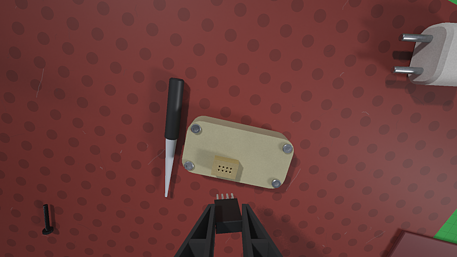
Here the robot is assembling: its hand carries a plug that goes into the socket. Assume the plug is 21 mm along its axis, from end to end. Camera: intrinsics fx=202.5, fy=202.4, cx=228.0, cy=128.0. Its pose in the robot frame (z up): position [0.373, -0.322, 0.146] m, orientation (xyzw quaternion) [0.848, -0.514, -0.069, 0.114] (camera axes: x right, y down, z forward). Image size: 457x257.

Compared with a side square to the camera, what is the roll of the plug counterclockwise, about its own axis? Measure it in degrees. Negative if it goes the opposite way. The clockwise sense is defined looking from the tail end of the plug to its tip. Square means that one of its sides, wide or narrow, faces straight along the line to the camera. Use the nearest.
-7

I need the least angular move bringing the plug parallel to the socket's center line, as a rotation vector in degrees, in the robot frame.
[-6, -1, 0]

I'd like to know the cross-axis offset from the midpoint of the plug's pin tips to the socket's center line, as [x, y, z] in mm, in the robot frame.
[0.6, 0.7, 0.0]

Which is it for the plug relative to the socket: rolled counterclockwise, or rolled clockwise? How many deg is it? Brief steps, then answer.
Across its tip, its midline runs from (216, 197) to (232, 195)
Matched to the socket, that would run from (216, 195) to (232, 197)
So it's rolled about 13° counterclockwise
Final answer: 13 degrees counterclockwise

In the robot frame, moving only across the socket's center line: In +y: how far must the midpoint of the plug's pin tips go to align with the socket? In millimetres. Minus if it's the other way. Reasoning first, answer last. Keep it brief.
Move right ≈ -0.4 mm, along [0.43, -0.90, 0.00]
Move away from the camera ≈ -0.8 mm, along [-0.90, -0.43, 0.00]
y: -0.4 × -0.9 + -0.8 × -0.43 = 0.7 mm
Final answer: 0.7

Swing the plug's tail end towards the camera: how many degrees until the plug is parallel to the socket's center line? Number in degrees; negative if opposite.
1

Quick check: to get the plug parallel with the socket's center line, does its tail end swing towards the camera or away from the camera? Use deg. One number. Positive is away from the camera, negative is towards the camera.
-1
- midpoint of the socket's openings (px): (224, 169)
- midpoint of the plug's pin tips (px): (224, 196)
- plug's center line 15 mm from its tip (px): (227, 216)
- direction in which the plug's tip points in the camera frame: [-0.11, -0.29, 0.95]
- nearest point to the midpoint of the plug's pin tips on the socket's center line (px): (223, 195)
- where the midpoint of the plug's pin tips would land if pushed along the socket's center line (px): (225, 170)
